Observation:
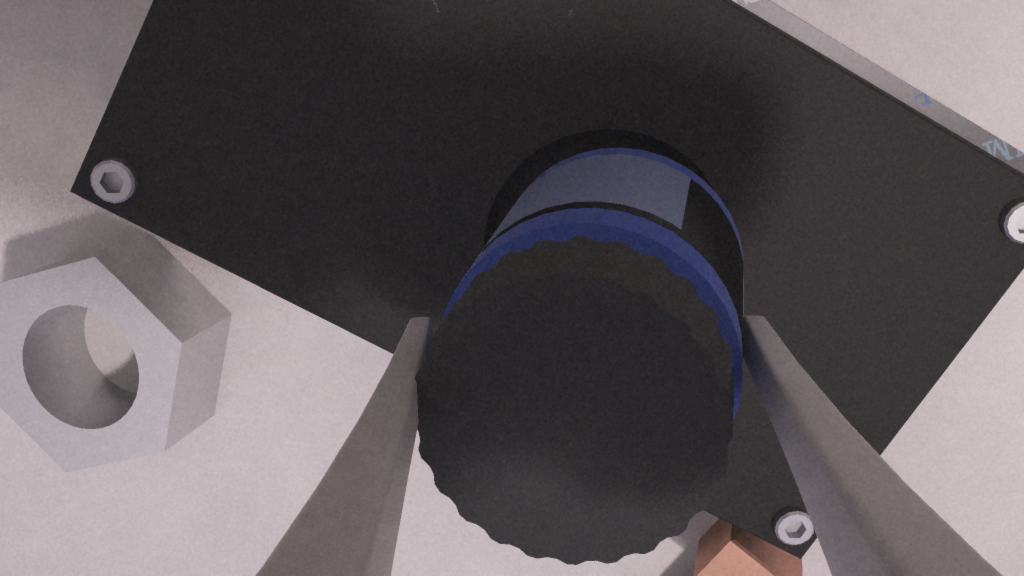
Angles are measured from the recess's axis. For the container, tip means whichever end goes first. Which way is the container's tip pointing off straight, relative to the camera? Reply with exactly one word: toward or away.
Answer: away

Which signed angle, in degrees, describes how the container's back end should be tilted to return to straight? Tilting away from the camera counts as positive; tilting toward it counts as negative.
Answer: +3°

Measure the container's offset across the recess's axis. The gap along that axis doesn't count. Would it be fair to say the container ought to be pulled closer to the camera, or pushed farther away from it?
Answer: pushed

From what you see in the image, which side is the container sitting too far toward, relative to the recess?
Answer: The right

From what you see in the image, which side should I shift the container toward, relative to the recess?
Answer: The left

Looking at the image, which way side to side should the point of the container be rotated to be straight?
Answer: Left

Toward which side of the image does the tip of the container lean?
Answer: Right
